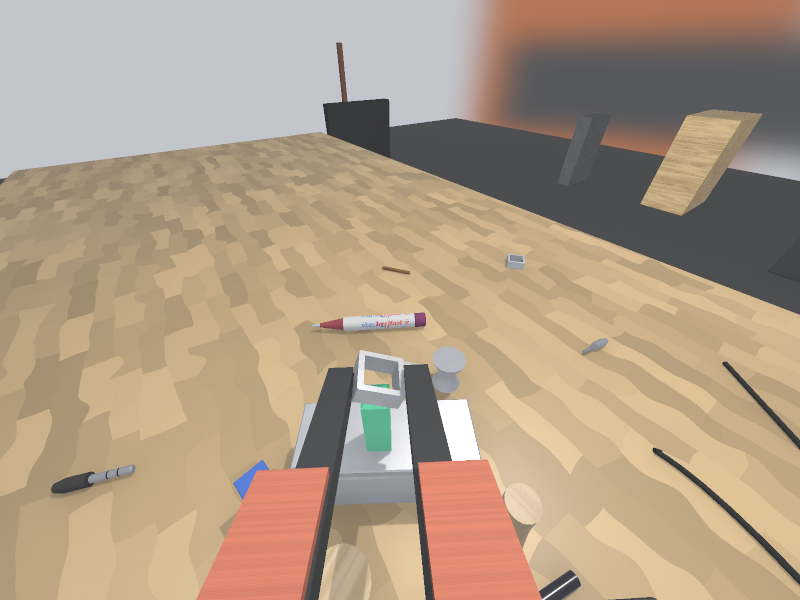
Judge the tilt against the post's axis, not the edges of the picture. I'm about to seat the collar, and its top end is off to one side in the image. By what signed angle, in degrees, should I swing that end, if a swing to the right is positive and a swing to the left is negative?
-20°

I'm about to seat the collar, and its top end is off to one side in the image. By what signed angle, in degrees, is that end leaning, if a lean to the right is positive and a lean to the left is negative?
20°
